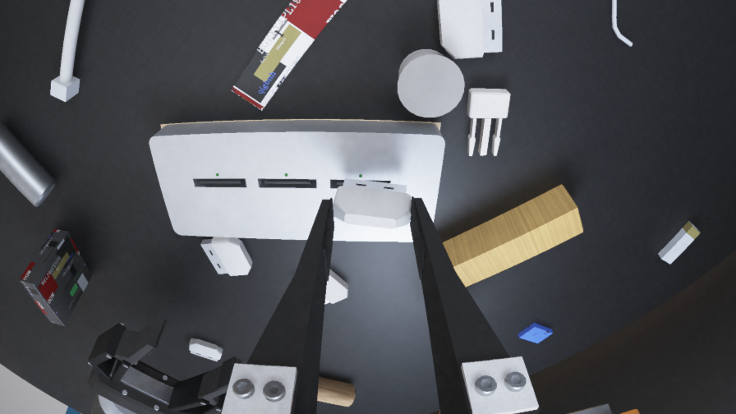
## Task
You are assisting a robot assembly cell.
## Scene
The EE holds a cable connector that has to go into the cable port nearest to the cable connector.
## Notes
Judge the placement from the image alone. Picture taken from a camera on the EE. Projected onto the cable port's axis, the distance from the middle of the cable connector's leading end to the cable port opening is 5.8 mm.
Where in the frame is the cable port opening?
[360, 184]
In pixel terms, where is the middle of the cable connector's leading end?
[375, 185]
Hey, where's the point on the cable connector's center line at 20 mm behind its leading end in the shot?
[372, 206]
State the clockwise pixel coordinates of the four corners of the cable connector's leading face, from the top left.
[345, 178], [406, 185], [405, 193], [344, 186]
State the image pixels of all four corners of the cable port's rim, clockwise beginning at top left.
[330, 179], [390, 180], [390, 189], [330, 188]
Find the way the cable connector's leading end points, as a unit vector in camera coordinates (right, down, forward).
[0.10, -0.58, 0.81]
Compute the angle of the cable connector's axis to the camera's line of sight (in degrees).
33 degrees
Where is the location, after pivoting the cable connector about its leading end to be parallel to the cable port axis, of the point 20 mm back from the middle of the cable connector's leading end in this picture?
[376, 205]
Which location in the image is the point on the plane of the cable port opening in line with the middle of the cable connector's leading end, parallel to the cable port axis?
[375, 180]
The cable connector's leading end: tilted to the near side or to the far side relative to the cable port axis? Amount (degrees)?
Near side, 2 degrees
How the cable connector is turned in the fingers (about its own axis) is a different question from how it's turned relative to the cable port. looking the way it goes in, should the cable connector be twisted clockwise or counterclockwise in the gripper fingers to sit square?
counterclockwise
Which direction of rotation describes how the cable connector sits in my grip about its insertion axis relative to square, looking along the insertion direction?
Clockwise
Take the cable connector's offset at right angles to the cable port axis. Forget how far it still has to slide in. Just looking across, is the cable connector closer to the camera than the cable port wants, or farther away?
closer
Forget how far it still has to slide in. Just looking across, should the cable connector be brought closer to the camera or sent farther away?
farther away
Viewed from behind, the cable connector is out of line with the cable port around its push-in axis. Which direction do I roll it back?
Counterclockwise
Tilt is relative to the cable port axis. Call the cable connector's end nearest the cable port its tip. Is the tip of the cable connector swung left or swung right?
It's swung right.
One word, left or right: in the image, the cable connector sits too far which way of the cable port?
right
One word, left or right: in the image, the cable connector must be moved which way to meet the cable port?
left
